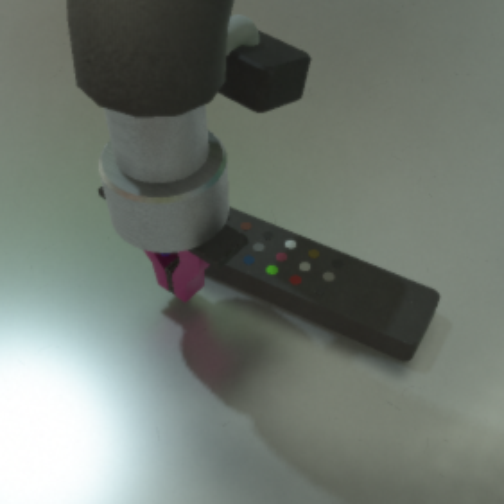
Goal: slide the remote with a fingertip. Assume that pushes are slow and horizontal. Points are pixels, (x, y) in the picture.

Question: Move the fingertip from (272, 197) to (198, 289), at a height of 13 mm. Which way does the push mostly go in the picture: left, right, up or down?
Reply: down

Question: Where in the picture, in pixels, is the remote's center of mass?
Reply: (298, 273)

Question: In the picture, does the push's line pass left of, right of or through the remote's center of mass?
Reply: Left of it

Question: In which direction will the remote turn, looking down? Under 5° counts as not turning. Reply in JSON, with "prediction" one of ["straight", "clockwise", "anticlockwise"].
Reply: {"prediction": "anticlockwise"}
